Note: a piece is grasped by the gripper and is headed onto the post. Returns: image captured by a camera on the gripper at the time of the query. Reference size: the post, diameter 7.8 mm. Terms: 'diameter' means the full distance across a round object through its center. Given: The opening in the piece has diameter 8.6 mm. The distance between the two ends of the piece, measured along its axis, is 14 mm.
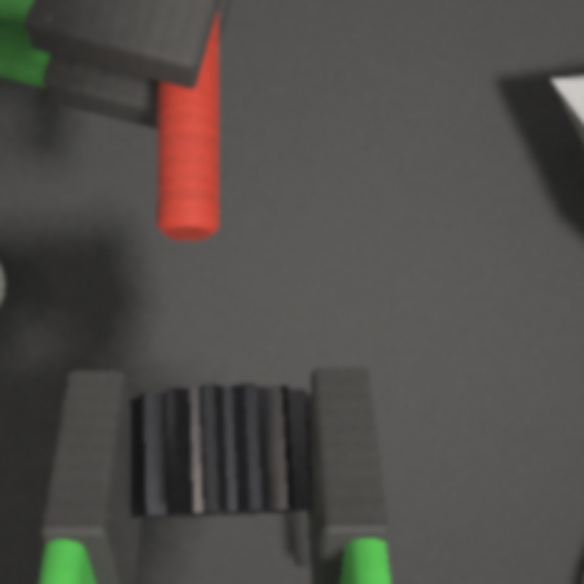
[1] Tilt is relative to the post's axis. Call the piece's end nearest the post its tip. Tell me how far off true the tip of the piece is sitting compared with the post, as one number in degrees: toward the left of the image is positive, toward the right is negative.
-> 2°
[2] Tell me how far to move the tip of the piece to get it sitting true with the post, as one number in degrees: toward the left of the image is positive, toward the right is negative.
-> -2°
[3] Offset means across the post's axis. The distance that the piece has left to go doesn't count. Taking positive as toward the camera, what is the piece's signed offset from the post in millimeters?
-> -2.1 mm
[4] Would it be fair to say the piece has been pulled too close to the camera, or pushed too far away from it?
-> pushed
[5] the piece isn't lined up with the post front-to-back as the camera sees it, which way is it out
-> back, away from the camera
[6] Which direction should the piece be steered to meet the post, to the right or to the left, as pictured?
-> It should be steered to the left.
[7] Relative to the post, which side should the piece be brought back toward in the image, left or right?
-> Left
